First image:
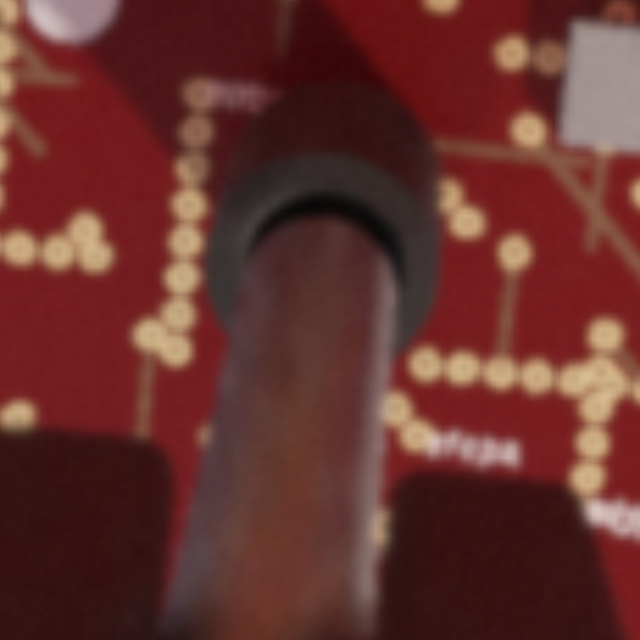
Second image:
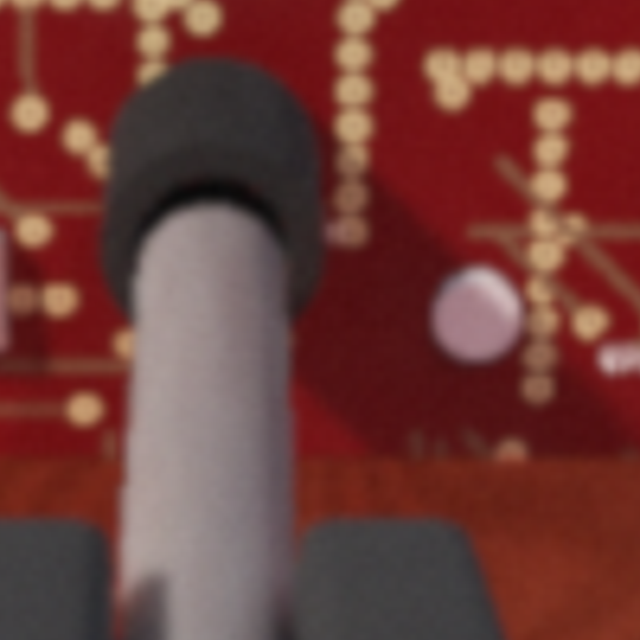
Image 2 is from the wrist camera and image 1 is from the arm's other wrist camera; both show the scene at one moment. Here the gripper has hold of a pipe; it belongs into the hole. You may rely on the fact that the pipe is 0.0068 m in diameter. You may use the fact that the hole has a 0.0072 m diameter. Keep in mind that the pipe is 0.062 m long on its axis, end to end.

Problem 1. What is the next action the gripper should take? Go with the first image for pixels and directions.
It's lined up and straight, so push it straight in.
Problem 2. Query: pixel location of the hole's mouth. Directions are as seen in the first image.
x=321, y=268
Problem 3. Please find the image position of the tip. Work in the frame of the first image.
x=317, y=292
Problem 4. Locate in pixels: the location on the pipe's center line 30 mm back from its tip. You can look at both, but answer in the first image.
x=273, y=585
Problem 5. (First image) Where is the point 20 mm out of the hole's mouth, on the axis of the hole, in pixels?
x=293, y=437
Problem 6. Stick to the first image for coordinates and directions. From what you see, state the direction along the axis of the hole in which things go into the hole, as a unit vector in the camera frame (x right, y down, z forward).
[0.00, -0.18, 0.98]
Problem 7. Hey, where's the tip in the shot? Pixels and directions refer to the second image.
x=212, y=276
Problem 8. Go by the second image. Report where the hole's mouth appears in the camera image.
x=212, y=251
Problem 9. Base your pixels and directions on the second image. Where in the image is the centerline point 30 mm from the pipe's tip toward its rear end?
x=208, y=568
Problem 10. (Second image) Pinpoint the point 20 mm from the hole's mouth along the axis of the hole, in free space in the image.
x=211, y=428
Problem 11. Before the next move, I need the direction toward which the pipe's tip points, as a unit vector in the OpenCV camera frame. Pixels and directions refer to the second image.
[0.01, -0.50, 0.86]
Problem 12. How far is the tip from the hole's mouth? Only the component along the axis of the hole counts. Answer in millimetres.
3.1 mm
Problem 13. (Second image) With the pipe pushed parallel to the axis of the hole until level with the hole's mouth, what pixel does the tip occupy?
x=212, y=250
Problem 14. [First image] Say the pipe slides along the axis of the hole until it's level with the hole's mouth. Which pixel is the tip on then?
x=321, y=269
